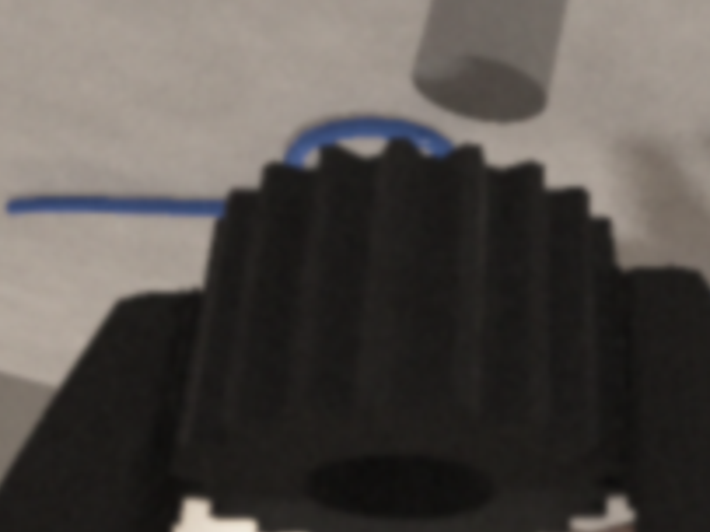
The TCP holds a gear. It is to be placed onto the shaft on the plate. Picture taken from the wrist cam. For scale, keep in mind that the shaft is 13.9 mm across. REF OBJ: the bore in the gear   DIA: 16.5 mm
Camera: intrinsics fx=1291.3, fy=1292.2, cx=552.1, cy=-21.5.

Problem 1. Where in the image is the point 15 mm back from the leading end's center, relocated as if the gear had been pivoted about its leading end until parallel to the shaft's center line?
(377, 404)
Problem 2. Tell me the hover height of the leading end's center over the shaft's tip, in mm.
16.2
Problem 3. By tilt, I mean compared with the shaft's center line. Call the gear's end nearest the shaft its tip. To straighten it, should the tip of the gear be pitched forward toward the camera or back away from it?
The tip should be pitched forward toward the camera.
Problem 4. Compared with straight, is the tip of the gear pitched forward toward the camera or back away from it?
The tip is pitched back away from the camera.
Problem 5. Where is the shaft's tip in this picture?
(479, 90)
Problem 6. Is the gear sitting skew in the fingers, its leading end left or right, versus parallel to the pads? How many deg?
0°
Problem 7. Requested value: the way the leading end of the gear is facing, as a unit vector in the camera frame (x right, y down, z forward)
[0.00, -0.77, 0.64]
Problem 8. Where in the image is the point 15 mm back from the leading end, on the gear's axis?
(406, 400)
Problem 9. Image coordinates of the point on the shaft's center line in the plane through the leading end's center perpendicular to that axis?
(442, 241)
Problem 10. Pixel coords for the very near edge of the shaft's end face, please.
(487, 58)
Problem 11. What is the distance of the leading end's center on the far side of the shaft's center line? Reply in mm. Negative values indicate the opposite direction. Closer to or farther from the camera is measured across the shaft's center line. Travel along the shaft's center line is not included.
2.6
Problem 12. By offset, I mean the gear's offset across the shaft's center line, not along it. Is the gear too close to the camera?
No.
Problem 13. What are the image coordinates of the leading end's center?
(417, 245)
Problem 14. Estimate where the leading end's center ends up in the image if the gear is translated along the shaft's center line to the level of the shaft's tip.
(454, 96)
